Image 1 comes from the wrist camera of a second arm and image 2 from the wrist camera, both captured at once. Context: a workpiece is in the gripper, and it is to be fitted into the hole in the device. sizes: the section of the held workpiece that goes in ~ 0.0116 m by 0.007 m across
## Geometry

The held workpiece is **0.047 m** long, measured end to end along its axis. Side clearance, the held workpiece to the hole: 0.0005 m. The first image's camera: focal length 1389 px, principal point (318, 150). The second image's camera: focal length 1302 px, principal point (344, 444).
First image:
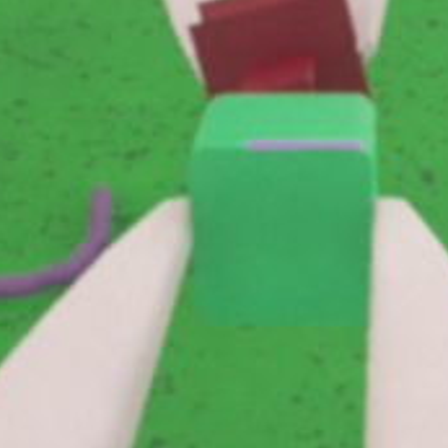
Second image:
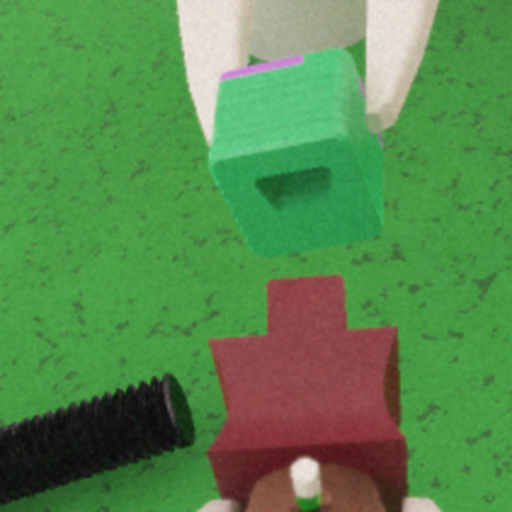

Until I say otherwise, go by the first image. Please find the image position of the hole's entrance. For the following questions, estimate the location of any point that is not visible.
(286, 160)
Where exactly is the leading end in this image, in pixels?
(280, 108)
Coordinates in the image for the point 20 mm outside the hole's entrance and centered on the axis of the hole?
(296, 109)
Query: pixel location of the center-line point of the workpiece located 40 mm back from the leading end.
(286, 45)
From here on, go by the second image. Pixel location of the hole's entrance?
(297, 189)
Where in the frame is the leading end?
(306, 290)
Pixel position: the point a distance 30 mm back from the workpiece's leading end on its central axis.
(313, 465)
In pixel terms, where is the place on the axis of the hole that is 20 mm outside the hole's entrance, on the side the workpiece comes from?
(291, 287)
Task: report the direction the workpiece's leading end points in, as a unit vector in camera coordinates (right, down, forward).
[-0.04, -0.86, 0.50]
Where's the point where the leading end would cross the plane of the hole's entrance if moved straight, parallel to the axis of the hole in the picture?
(312, 187)
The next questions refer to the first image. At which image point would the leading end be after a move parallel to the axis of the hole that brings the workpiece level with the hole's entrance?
(269, 161)
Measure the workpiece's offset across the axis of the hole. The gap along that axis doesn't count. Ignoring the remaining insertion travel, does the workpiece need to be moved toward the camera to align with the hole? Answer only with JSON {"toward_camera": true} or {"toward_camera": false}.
{"toward_camera": true}
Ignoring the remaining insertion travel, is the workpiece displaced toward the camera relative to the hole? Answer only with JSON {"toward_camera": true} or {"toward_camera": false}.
{"toward_camera": false}
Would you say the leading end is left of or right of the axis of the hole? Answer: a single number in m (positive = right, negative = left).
-0.0024
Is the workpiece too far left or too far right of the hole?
left
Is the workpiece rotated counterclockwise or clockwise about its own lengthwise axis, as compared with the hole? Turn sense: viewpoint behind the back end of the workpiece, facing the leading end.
clockwise
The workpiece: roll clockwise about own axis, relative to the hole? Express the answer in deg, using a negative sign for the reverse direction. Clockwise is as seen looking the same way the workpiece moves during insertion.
13.0
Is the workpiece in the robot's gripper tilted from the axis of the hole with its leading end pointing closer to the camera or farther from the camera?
closer
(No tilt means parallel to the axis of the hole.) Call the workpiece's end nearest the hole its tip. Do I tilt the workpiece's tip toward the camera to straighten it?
No.
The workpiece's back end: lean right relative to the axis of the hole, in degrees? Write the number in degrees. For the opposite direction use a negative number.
-2.1
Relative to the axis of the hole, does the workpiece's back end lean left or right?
left
